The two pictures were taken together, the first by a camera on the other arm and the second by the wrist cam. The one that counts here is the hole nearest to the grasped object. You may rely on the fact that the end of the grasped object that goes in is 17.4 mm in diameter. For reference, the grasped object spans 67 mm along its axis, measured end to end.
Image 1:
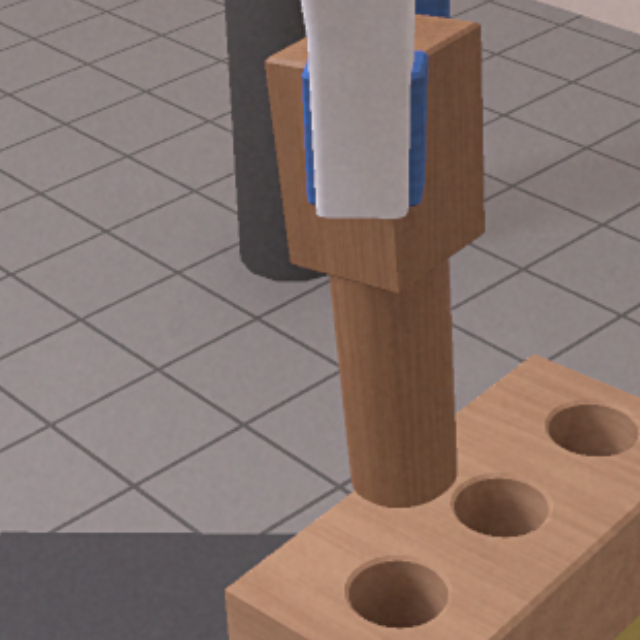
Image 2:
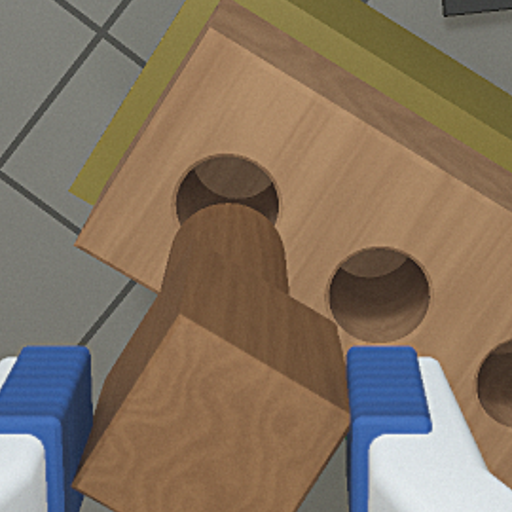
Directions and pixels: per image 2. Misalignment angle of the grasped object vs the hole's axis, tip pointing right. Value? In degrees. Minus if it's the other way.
-1
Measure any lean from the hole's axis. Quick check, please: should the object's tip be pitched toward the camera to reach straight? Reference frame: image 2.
Yes
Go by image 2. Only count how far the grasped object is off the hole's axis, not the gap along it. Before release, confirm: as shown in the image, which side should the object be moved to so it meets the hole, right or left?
Left
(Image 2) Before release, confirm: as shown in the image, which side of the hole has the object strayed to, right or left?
Right
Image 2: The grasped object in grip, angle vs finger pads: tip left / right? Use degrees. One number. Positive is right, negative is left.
-3
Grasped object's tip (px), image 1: (404, 480)
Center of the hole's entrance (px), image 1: (398, 590)
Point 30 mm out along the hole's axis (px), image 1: (405, 450)
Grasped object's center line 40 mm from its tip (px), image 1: (387, 246)
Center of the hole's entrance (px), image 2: (227, 207)
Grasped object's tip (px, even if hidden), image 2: (227, 257)
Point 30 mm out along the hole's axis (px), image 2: (213, 276)
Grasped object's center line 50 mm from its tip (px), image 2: (218, 384)
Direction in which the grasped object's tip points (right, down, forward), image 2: [-0.04, -0.11, 0.99]
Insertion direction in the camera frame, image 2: [0.00, -0.21, 0.98]
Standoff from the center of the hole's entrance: 23 mm
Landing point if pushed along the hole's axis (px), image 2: (236, 207)
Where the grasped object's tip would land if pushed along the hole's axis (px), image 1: (399, 584)
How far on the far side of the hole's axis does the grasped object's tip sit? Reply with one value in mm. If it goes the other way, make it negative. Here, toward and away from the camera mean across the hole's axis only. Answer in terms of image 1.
2
